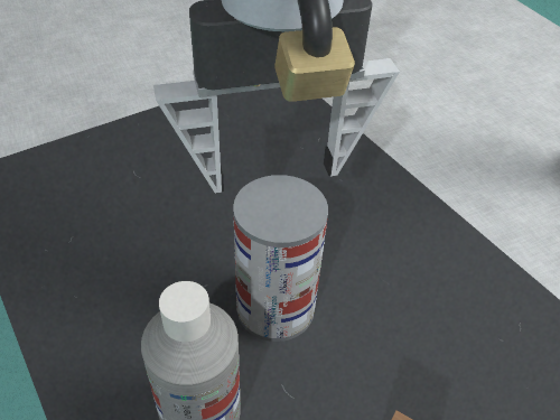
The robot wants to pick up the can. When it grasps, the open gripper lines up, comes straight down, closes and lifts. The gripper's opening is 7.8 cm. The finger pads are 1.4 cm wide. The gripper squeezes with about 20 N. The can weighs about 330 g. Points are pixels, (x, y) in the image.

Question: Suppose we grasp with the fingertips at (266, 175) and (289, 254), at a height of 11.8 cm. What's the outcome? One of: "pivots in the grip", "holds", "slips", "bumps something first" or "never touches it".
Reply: holds
